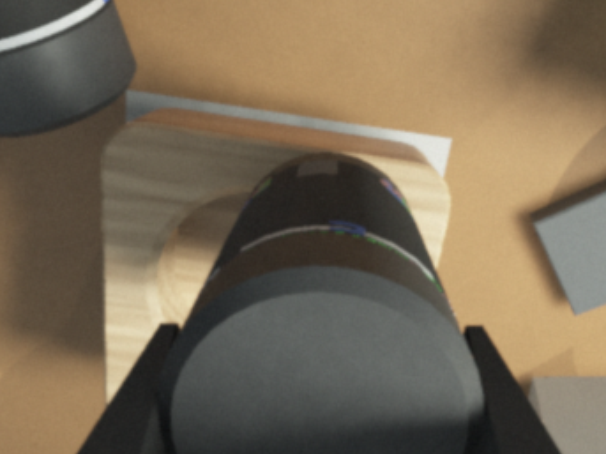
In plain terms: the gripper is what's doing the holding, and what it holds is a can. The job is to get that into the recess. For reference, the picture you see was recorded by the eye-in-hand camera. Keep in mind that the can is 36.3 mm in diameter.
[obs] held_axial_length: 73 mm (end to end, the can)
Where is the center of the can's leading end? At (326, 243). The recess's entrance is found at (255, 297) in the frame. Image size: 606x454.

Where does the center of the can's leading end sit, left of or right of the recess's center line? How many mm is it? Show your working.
Leading end at (326, 243), recess at (255, 297)
Gap along the axis ≈ 3.9 mm
Pushed straight in, it lands at (326, 237)
Its miss has a component of 60.8 px right
Scale that way ≈ 4.66 px/mm
Offset = 60.8 / 4.66 = 13.0 mm
Final answer: 13.0 mm right
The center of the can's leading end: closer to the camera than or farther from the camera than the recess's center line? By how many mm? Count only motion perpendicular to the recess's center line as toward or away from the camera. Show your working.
Leading end at (326, 243), recess at (255, 297)
Gap along the axis ≈ 3.9 mm
Pushed straight in, it lands at (326, 237)
Its miss has a component of 70.6 px closer to the camera
Scale that way ≈ 4.47 px/mm
Offset = 70.6 / 4.47 = 15.8 mm
Final answer: 15.8 mm closer
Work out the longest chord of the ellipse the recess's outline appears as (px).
203
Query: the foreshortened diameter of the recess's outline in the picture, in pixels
188
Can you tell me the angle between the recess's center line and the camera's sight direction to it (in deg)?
21
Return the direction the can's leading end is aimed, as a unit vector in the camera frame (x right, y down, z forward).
[0.02, -0.48, 0.88]
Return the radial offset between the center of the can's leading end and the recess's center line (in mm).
20.5
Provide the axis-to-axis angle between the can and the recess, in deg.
0
